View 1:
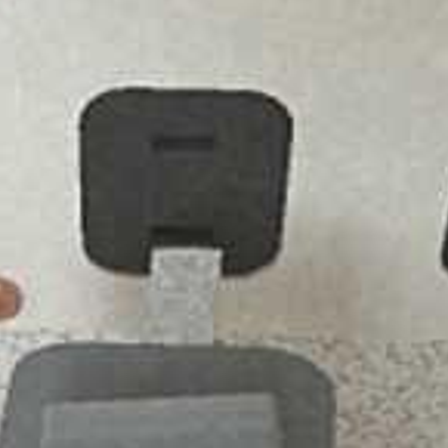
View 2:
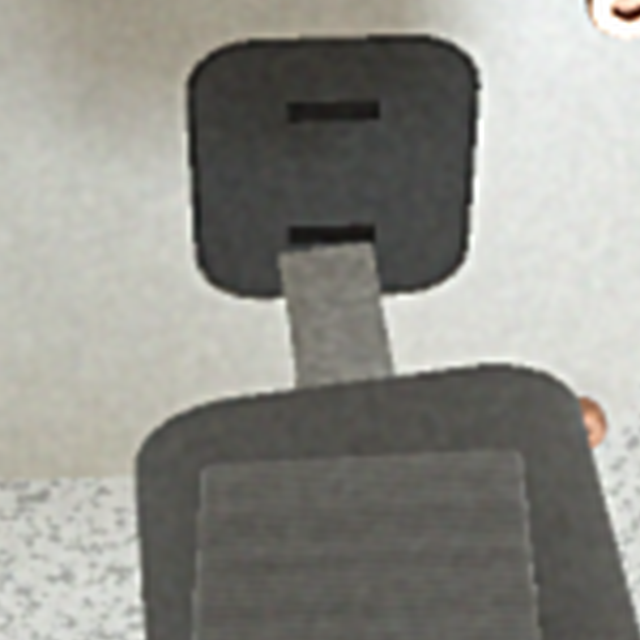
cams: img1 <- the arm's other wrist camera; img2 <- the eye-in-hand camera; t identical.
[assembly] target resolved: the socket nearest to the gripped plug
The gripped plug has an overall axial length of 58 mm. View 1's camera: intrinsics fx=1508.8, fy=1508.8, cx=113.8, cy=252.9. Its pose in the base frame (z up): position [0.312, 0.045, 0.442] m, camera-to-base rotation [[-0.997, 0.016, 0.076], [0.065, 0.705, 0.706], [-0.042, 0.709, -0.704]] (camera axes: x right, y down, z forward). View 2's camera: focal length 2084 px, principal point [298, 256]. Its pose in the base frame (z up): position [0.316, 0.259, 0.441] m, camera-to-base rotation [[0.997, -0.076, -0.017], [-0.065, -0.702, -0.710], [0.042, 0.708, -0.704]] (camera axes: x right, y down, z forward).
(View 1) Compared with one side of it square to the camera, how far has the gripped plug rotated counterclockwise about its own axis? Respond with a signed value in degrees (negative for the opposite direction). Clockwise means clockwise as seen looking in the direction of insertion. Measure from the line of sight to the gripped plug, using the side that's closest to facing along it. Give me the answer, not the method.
6
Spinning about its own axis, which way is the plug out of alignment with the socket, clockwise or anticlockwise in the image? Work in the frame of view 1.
It's out anticlockwise.
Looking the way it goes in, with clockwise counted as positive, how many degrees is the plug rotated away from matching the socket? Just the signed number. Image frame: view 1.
-4
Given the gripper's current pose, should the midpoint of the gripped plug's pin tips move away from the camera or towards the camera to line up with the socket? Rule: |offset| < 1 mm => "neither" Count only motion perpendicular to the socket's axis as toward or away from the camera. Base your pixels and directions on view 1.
neither
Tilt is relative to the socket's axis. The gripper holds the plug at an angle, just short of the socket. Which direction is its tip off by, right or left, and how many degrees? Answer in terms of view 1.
Right, 4 degrees
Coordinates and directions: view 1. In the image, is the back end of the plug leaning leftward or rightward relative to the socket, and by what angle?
Leftward, 4°
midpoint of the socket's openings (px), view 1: [183, 189]
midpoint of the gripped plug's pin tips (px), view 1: [190, 298]
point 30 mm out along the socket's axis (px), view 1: [180, 415]
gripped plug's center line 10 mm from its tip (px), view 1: [183, 376]
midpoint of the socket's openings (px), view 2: [332, 174]
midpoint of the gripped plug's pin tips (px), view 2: [331, 315]
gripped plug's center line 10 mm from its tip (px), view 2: [349, 423]
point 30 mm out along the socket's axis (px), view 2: [357, 487]
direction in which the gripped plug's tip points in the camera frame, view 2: [-0.11, -0.70, 0.70]
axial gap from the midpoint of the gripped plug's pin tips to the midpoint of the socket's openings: 15 mm
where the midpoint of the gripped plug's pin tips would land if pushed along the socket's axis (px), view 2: [320, 170]
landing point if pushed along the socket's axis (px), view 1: [191, 192]
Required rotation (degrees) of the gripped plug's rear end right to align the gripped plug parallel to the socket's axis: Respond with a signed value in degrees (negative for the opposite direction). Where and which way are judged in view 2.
-4
